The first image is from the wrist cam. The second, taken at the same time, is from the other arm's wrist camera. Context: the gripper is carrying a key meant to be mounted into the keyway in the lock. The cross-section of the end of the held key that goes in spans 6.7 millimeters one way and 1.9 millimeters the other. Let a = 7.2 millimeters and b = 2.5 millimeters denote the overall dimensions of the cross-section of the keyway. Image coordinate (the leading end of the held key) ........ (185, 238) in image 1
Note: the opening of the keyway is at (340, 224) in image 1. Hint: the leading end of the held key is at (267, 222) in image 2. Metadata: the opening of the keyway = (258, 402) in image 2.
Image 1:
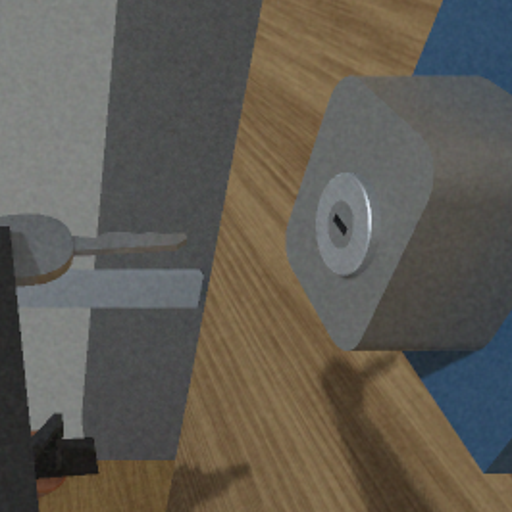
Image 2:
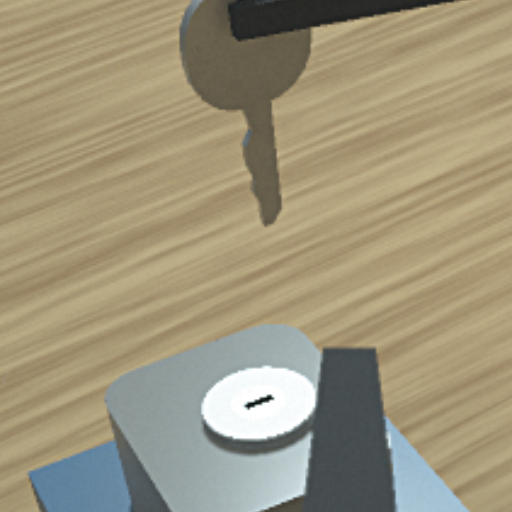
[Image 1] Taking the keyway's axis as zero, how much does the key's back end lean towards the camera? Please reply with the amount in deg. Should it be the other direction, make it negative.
-3
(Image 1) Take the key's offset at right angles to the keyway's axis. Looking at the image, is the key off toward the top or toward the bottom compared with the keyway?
It's off toward the bottom of the image.
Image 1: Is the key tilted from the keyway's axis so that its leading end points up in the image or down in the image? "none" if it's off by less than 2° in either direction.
Up
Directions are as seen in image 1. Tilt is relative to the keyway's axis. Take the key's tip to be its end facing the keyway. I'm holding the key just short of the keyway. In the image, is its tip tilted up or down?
Up
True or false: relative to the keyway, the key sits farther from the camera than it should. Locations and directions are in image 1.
False
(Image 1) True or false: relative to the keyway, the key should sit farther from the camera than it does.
True
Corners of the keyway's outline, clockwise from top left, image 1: (336, 212), (347, 228), (344, 236), (333, 220)
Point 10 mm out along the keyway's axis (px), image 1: (302, 224)
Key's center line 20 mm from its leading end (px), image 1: (105, 243)
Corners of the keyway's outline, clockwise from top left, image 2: (242, 404), (271, 393), (275, 399), (246, 410)
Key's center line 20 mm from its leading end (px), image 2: (257, 139)
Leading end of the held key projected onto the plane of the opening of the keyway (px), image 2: (290, 384)
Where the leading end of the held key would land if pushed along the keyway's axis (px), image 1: (357, 239)
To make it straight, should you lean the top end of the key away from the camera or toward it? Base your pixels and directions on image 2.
away
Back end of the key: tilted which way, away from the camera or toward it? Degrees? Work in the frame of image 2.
Toward the camera, 4°
